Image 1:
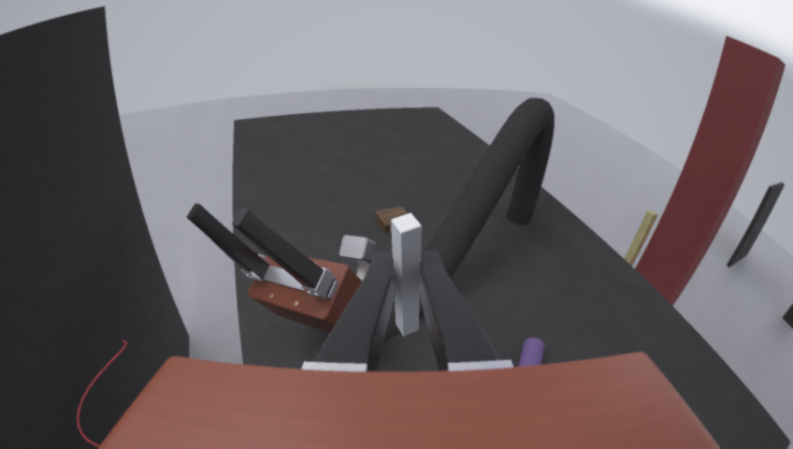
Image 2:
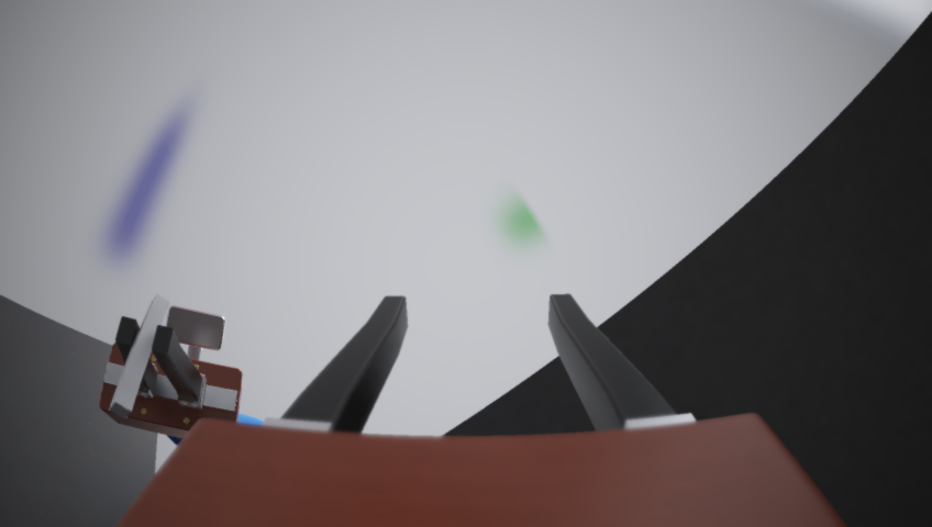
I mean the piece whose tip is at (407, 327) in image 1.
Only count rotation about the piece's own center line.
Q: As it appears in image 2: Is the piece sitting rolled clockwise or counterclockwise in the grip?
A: clockwise
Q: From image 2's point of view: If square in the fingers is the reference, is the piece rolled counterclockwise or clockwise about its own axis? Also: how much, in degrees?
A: 27° clockwise
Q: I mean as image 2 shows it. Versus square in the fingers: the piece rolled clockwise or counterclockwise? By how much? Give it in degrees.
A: 27° clockwise
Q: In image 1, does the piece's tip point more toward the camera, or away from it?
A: away
